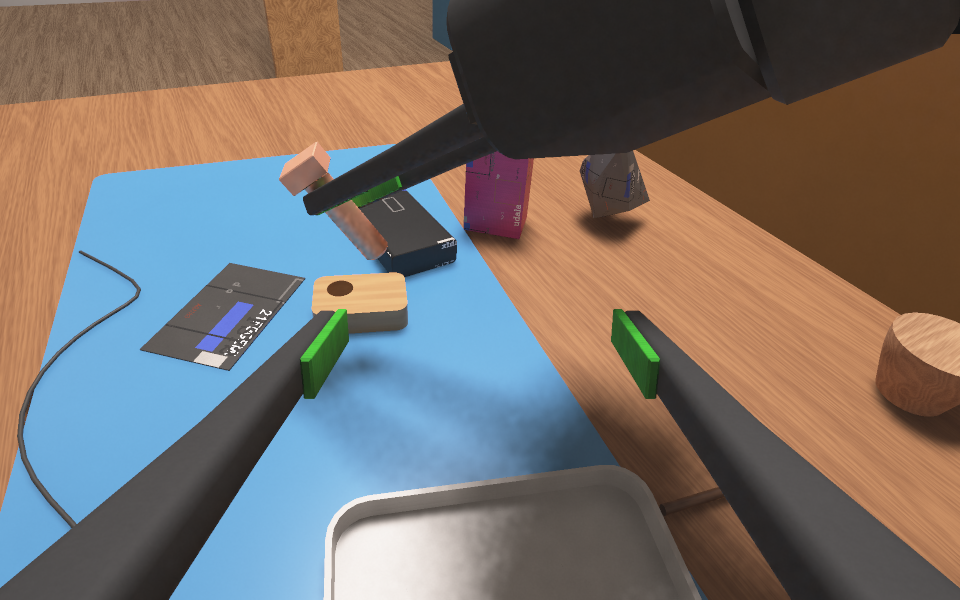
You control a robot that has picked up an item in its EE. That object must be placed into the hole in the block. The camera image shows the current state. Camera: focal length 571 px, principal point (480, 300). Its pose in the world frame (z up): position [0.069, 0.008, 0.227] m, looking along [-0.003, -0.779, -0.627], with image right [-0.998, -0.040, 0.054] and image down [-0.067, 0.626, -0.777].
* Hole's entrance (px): (340, 288)
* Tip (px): (378, 252)
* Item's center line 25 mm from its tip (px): (346, 215)
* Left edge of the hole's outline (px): (326, 289)
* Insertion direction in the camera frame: [-0.05, 0.78, 0.63]
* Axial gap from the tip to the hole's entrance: 46.2 mm
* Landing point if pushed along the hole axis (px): (383, 321)
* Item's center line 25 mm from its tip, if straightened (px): (375, 209)
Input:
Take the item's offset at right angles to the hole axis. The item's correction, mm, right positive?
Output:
-22.5 mm
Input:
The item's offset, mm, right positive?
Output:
22.5 mm
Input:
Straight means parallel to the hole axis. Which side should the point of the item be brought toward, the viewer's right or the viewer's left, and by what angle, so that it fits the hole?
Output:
The viewer's left, 33.5°
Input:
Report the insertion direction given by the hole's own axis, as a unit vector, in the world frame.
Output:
[0.00, 0.00, -1.00]
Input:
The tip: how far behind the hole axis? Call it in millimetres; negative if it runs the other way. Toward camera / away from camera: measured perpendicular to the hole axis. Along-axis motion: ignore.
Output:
-33.9
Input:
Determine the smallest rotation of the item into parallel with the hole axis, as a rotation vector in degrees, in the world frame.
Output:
[1, -35, 0]
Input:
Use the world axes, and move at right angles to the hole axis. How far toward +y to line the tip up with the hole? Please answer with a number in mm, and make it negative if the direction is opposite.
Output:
-26.9
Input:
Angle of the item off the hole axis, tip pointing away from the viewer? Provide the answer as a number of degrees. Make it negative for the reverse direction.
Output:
-8.9
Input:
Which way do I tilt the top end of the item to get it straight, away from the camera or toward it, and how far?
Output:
Toward the camera, 8.9 degrees
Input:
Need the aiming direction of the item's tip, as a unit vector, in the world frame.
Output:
[-0.57, -0.02, -0.82]
